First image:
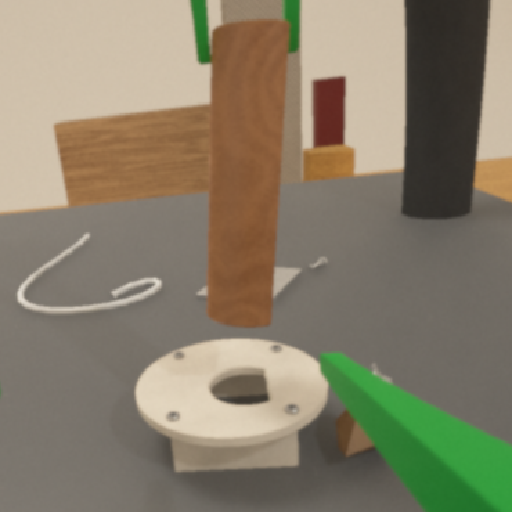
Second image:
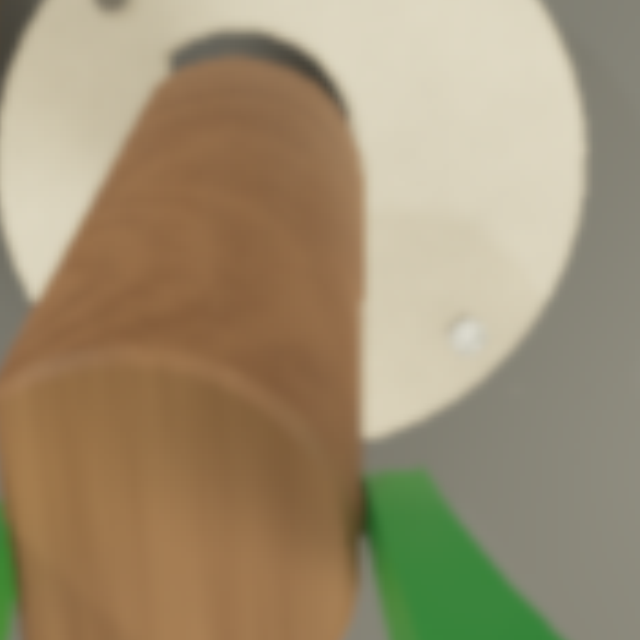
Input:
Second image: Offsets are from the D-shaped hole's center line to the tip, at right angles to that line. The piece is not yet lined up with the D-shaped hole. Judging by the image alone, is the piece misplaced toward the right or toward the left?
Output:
Toward the left
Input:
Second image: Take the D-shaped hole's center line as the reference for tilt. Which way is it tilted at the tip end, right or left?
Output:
right
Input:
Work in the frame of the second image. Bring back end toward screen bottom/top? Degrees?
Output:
Toward screen top, 5°
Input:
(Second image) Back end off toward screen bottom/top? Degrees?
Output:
Toward screen bottom, 5°
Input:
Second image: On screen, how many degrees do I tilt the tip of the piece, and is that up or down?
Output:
5°, down
